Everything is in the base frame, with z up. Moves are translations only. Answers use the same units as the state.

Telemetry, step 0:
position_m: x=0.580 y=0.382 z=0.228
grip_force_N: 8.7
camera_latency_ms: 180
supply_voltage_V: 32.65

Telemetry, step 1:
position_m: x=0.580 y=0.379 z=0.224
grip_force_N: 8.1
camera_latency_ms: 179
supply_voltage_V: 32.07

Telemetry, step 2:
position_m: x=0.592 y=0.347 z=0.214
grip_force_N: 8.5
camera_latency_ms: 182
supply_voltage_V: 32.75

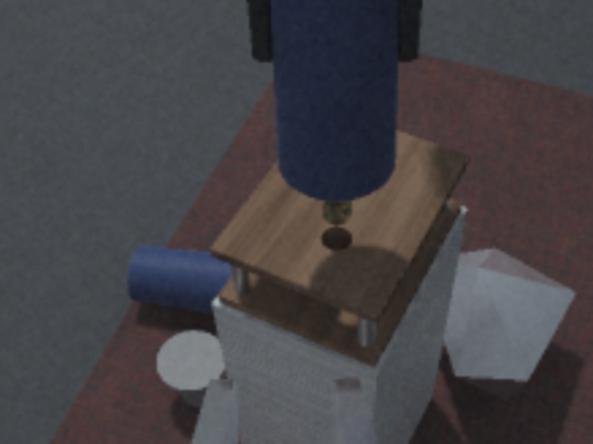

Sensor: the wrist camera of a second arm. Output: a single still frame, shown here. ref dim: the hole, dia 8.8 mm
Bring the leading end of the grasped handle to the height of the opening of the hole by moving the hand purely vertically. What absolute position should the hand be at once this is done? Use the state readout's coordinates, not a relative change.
x=0.592 y=0.347 z=0.204
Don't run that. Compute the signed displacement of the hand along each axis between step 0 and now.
x=0.012 y=-0.035 z=-0.014
